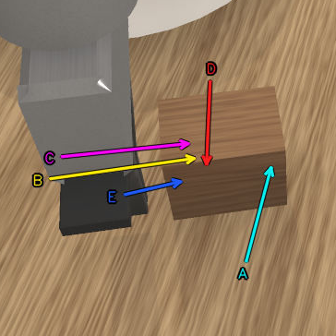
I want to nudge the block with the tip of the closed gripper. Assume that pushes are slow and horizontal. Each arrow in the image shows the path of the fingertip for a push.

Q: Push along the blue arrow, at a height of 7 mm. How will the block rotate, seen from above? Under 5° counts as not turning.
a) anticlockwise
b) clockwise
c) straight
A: c
